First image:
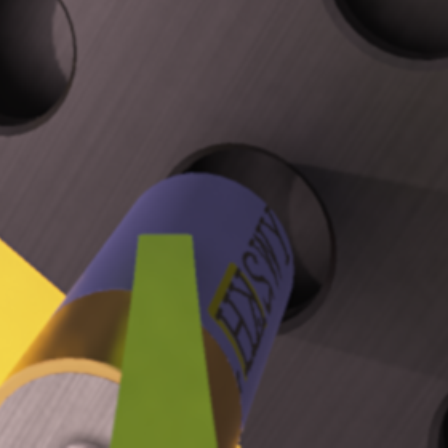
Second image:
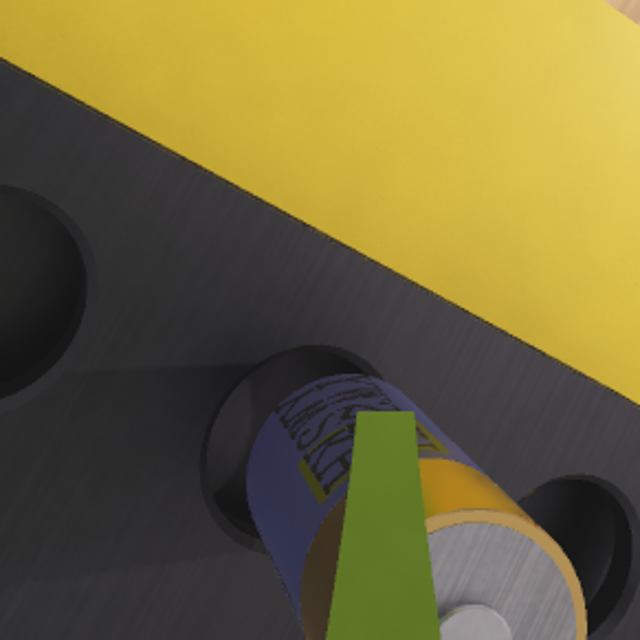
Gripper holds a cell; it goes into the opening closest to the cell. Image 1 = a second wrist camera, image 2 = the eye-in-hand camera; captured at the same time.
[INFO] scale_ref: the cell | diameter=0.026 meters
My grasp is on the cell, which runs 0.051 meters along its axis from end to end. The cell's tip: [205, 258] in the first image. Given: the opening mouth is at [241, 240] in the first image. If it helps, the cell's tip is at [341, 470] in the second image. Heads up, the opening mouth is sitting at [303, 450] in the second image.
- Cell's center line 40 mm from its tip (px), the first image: [118, 423]
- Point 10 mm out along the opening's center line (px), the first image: [218, 265]
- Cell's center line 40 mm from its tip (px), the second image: [432, 602]
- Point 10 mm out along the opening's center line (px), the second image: [327, 478]
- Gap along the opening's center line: 8.5 mm
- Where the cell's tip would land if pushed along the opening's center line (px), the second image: [320, 447]
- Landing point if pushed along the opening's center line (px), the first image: [225, 238]

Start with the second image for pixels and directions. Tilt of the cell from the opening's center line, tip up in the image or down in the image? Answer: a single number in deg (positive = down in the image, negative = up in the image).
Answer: 4

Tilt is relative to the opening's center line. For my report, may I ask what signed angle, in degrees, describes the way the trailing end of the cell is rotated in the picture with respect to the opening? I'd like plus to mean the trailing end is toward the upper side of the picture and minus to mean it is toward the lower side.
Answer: +4°

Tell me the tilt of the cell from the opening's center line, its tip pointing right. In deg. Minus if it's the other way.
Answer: 7

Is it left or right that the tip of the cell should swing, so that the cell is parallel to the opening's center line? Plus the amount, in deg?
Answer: Left, 7°

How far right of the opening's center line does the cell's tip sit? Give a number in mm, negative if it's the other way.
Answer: 2.6

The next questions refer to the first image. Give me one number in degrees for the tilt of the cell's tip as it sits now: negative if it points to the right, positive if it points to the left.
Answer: +7°

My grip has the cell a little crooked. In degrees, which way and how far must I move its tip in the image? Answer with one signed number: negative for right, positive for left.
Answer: -7°
